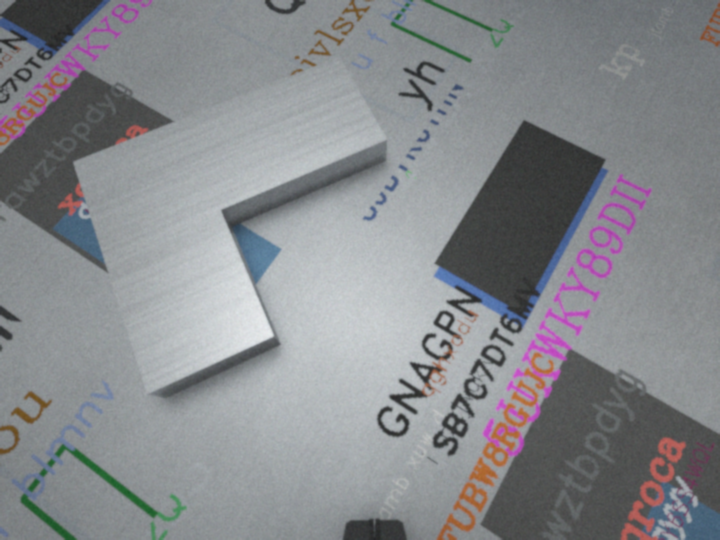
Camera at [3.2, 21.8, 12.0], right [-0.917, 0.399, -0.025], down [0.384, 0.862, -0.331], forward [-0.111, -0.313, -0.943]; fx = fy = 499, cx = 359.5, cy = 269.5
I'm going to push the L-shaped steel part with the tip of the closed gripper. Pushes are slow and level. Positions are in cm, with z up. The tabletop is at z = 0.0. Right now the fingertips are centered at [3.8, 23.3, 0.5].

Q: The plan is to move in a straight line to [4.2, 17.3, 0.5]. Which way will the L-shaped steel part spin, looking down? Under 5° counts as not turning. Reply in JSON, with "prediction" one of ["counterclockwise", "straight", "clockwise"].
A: {"prediction": "straight"}
